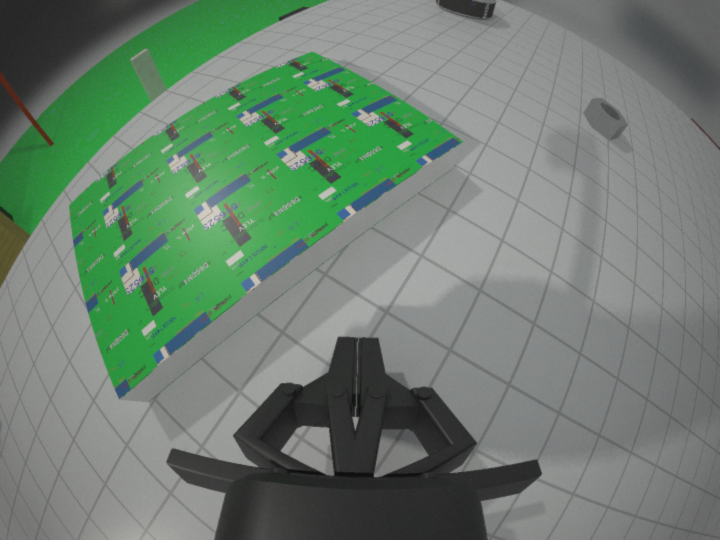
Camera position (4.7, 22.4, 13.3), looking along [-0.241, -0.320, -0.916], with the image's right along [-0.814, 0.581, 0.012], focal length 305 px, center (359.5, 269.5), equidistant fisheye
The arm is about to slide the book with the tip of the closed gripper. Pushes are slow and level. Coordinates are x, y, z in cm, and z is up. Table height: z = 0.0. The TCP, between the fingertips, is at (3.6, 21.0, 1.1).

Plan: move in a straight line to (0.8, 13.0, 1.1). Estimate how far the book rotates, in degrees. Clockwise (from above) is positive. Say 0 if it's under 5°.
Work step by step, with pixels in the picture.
The push goes from (357, 350) to (311, 188).
In the picture, it goes mostly up.
The center of mass is at (233, 175).
The push's line passes right of the center of mass.
Pushing up, right of the center of mass, turns it counterclockwise.
Answer: -13
